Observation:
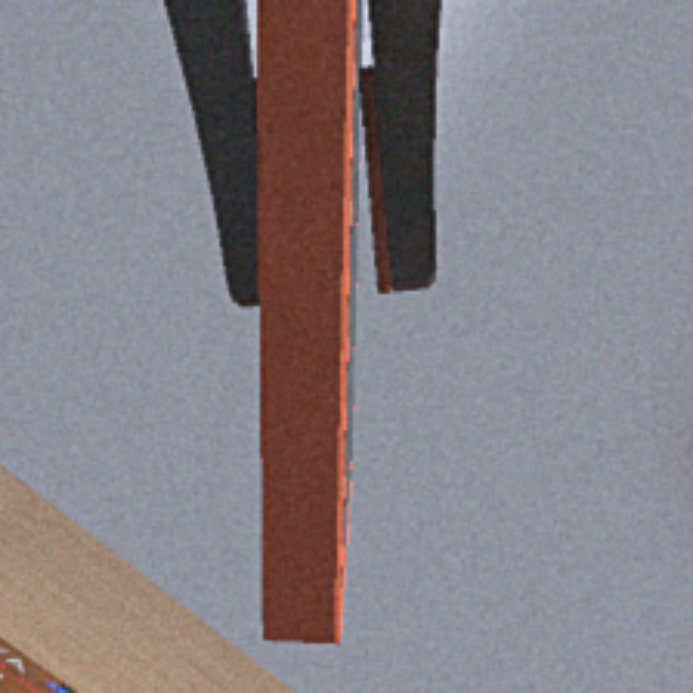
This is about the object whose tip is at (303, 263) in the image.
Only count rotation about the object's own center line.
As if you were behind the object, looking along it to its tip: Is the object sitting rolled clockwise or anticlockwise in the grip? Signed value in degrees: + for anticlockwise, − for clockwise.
8

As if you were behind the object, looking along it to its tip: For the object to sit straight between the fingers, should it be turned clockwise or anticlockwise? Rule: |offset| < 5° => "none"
Clockwise

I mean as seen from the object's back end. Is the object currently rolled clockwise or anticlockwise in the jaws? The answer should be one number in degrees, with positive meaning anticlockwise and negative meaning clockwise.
8
